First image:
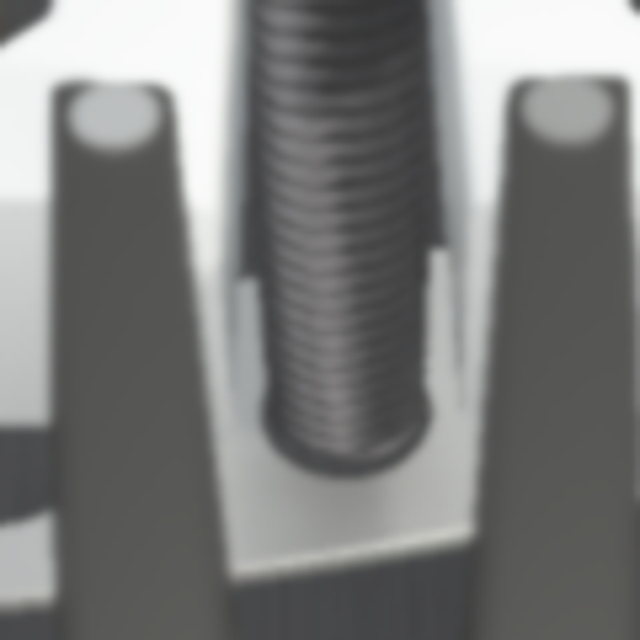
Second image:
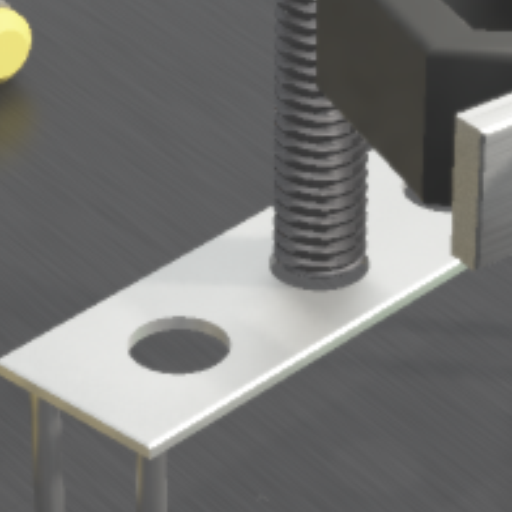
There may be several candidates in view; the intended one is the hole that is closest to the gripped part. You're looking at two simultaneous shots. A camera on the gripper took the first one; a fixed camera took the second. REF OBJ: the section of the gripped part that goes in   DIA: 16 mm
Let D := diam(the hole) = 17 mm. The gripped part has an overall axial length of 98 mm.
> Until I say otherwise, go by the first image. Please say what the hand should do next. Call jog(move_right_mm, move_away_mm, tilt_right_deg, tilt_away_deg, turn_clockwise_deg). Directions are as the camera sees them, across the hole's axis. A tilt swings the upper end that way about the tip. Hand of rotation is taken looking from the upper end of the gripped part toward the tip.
jog(0.0, 0.1, 0, 0, 0)
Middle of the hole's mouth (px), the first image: (346, 409)
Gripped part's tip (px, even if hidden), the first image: (346, 400)
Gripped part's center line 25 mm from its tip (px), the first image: (343, 244)
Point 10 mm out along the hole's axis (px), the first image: (345, 352)
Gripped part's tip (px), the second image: (319, 255)
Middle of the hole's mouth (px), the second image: (319, 263)
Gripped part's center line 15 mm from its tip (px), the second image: (320, 178)
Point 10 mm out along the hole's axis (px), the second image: (319, 212)
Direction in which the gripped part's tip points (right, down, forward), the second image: [0.04, 0.83, 0.56]
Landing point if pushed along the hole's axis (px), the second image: (319, 263)
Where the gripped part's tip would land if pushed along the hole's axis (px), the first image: (346, 410)
